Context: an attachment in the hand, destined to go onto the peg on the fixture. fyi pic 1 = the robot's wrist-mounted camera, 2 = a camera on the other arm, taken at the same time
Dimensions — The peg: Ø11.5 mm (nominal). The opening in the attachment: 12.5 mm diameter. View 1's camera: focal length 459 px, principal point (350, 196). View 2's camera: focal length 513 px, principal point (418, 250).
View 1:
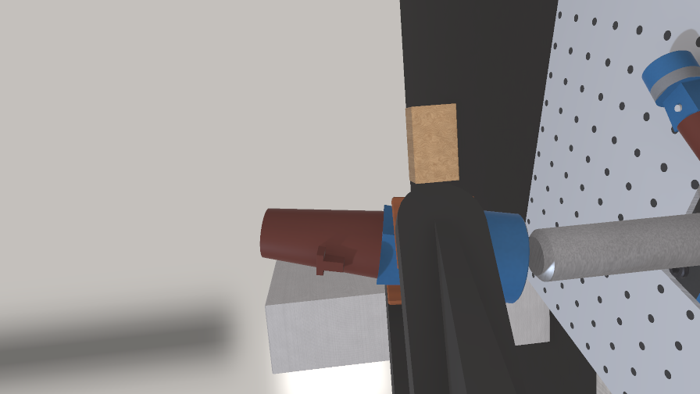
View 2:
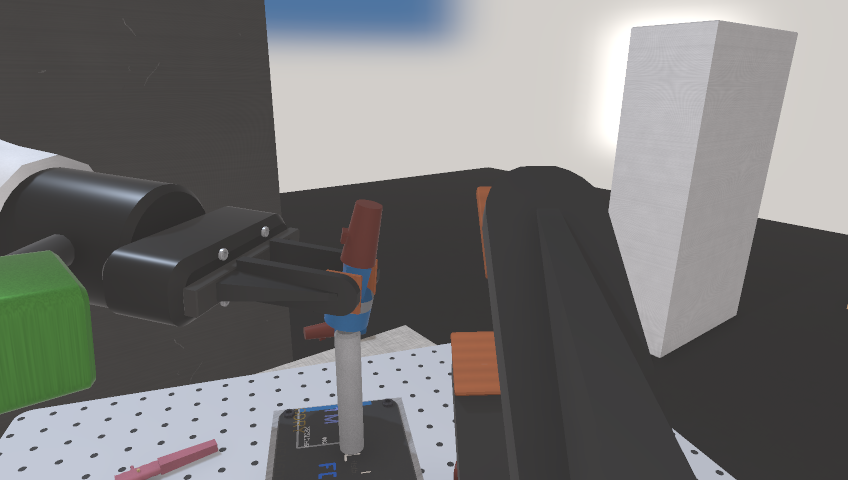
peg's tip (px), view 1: (534, 255)
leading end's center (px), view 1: (514, 258)
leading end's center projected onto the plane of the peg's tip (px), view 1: (535, 256)
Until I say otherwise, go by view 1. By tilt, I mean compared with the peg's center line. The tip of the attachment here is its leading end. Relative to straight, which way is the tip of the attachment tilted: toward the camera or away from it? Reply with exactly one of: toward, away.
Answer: toward
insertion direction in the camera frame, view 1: [0.99, -0.09, 0.07]
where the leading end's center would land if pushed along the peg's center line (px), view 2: (346, 330)
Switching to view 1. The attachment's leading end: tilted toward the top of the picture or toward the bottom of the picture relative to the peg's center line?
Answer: down
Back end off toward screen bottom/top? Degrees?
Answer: Toward screen top, 12°
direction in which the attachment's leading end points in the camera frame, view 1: [0.99, 0.10, -0.05]
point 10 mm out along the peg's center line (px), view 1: (489, 260)
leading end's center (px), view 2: (346, 320)
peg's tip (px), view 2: (347, 330)
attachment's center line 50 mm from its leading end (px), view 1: (286, 234)
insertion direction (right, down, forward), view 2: [-0.01, 0.95, 0.31]
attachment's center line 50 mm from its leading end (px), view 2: (367, 214)
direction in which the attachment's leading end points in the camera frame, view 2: [-0.22, 0.91, 0.35]
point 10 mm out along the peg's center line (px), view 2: (346, 309)
